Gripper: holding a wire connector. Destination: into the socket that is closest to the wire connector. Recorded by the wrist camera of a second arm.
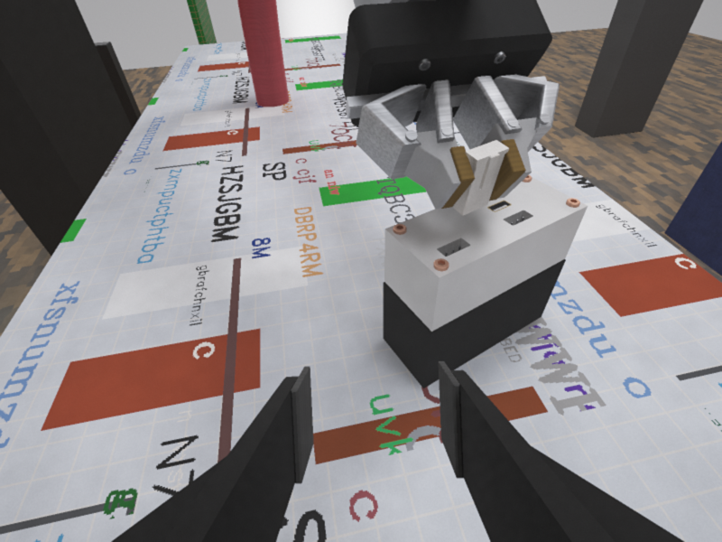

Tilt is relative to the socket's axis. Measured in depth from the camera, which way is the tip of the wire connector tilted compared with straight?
Away from the camera

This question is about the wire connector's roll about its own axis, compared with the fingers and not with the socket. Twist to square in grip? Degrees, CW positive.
+17°

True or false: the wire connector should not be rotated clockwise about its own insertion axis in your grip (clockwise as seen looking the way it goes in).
False

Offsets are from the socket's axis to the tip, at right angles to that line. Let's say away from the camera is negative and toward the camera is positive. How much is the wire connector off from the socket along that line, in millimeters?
-7.7 mm

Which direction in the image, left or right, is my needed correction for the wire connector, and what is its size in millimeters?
Left, 4.3 mm

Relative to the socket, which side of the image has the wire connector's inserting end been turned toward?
Left

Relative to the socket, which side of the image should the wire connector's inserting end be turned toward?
Right
